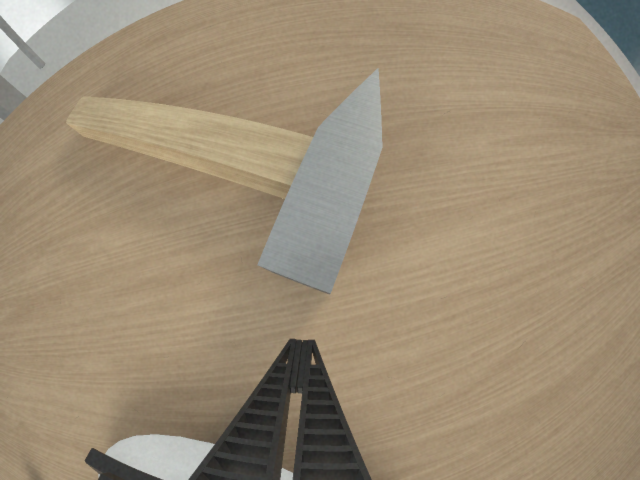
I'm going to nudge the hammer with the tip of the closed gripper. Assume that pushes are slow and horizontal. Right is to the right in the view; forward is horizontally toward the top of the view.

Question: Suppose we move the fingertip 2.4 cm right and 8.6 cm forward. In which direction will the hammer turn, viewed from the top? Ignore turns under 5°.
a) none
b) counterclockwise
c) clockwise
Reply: b

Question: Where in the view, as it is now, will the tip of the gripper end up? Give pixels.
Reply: (353, 156)

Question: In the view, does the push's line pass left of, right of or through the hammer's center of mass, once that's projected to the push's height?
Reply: Right of it

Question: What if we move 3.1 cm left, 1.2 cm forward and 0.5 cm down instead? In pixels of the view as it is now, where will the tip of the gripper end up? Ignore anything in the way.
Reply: (236, 311)

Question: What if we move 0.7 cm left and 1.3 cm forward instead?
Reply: (285, 312)

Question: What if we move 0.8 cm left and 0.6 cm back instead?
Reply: (283, 355)

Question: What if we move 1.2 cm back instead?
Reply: (302, 368)
